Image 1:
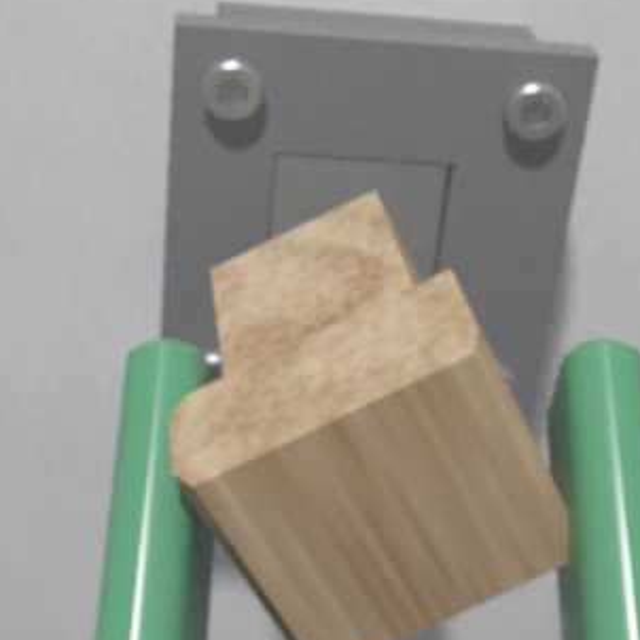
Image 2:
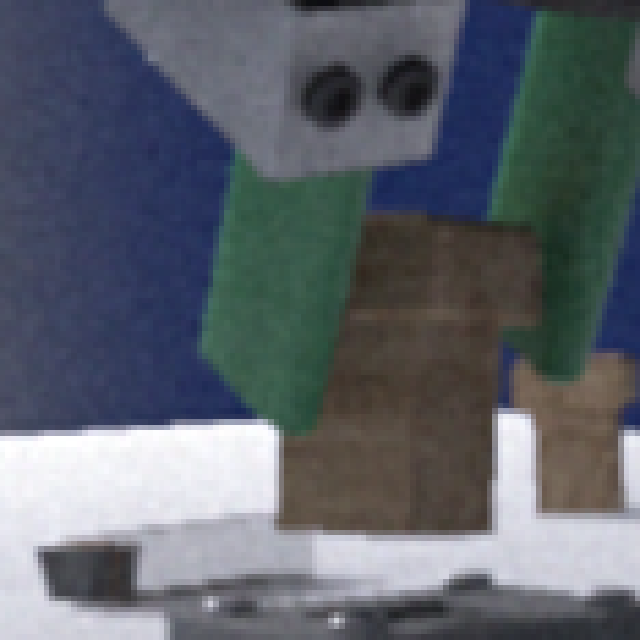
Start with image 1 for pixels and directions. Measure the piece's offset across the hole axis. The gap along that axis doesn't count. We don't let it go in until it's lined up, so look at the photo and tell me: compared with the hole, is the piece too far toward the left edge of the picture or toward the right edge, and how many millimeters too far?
Toward the left edge, 3 mm
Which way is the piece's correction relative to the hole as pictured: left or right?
Right
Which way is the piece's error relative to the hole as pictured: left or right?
Left
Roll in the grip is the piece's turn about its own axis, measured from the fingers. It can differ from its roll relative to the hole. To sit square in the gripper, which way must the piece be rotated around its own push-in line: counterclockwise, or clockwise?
It must be rotated clockwise, by 24 degrees.
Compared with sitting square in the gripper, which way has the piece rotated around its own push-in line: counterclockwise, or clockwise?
It has rotated counterclockwise, by 24 degrees.
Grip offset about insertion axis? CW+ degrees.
-24°
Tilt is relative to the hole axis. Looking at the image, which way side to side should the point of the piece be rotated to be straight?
Right
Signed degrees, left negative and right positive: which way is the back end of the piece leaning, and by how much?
+5°
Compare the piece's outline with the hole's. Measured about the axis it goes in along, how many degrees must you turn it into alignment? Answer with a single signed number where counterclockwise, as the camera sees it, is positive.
-30 degrees
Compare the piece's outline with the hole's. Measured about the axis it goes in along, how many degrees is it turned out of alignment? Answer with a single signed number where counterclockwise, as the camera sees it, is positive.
+30 degrees
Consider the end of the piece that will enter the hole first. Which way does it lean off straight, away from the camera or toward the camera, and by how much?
Toward the camera, 2°
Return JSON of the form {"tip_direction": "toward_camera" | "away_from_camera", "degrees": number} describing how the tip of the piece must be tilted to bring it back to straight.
{"tip_direction": "away_from_camera", "degrees": 2}
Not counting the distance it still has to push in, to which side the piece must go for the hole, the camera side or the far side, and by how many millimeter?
To the camera side, 1 mm.
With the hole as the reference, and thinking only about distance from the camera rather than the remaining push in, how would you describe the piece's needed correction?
Closer to the camera
